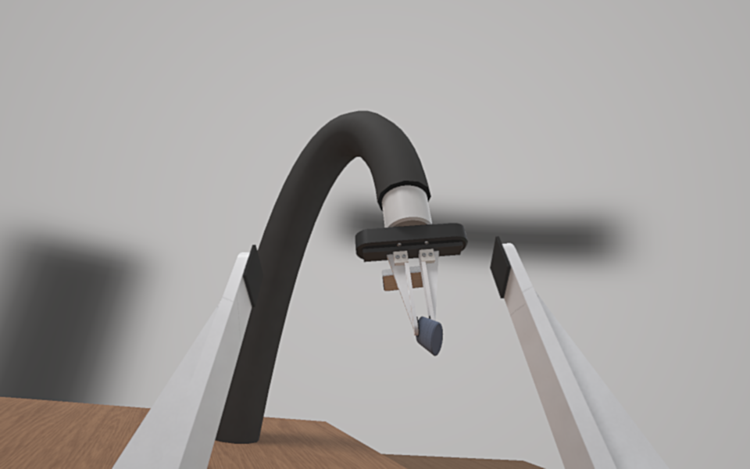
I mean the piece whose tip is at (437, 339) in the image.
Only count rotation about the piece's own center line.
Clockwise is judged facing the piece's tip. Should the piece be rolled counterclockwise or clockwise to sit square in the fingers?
Counterclockwise
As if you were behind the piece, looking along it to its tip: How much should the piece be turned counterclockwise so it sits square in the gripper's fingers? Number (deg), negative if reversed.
-12.5
